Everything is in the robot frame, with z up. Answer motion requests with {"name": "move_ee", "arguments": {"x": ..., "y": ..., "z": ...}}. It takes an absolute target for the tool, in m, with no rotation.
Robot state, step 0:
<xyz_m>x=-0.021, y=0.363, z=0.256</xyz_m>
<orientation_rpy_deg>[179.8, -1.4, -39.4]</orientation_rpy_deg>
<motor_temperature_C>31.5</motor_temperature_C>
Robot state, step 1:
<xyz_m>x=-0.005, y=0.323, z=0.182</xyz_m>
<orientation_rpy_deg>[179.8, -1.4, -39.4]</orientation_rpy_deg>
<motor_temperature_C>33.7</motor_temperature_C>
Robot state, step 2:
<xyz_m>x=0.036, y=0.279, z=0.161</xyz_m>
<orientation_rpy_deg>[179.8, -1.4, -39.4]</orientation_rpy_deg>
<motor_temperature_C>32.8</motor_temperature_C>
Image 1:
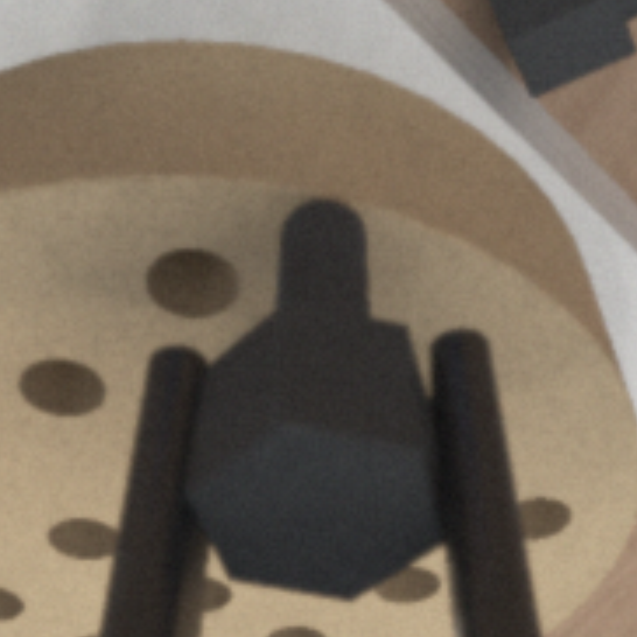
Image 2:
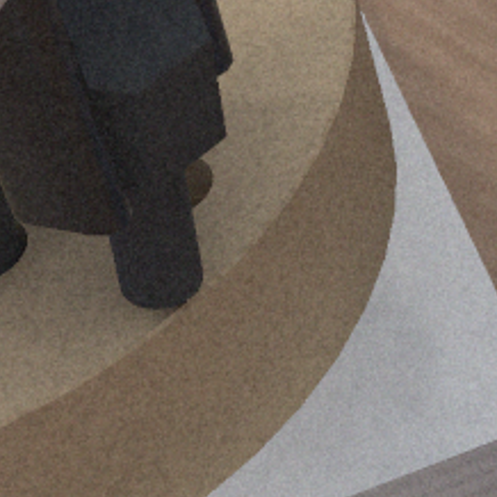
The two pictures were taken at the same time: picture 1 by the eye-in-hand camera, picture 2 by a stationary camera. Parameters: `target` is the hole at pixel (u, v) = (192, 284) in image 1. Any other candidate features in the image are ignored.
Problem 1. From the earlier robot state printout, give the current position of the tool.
x=0.036, y=0.279, z=0.161

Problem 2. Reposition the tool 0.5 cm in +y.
{"name": "move_ee", "arguments": {"x": 0.036, "y": 0.284, "z": 0.161}}

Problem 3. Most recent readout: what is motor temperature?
32.8 C

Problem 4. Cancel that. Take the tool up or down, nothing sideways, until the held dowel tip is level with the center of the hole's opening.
{"name": "move_ee", "arguments": {"x": 0.036, "y": 0.279, "z": 0.159}}
